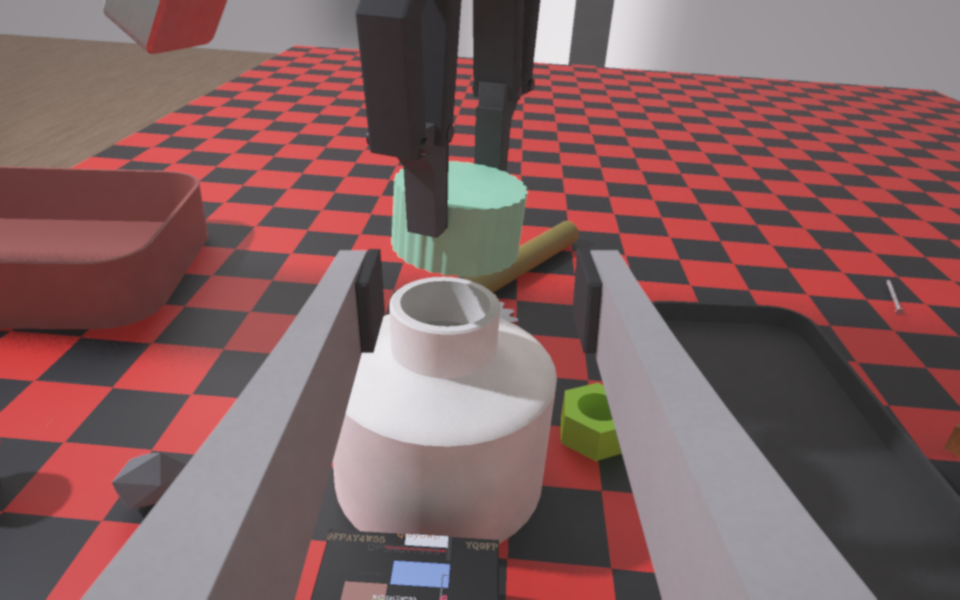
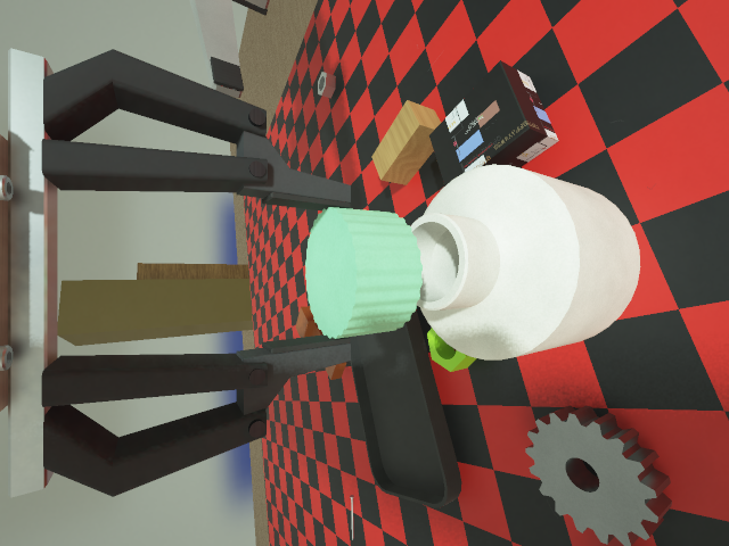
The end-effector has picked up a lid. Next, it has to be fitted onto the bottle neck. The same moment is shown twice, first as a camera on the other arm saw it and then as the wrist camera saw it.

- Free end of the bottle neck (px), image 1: (445, 302)
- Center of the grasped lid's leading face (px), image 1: (455, 246)
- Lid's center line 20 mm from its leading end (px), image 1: (460, 195)
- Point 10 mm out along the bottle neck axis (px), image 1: (446, 279)
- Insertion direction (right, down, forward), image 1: [-0.05, 0.86, 0.50]
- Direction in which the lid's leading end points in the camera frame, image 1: [-0.11, 0.86, 0.49]
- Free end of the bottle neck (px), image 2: (427, 261)
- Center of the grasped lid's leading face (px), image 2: (384, 271)
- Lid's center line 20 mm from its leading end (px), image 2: (338, 272)
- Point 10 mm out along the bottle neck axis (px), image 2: (409, 261)
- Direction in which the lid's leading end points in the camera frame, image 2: [0.87, -0.02, 0.49]
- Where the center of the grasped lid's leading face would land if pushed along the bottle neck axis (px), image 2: (425, 271)
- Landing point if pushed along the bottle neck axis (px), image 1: (453, 298)
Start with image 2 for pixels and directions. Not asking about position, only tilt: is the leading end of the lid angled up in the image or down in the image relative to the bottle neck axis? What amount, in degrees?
Up, 1 degree
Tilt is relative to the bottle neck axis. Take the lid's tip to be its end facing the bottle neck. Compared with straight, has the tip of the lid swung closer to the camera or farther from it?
closer
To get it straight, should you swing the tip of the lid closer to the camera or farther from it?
farther
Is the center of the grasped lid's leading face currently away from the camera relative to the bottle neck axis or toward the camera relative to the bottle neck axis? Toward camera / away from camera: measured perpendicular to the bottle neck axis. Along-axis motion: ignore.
Away
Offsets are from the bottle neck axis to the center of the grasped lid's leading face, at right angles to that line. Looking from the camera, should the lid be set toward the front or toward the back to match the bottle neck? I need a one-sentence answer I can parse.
It should be set toward the front.
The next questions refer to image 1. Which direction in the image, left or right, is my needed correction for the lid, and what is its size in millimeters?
Left, 2.8 mm
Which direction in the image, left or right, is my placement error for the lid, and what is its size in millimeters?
Right, 2.8 mm
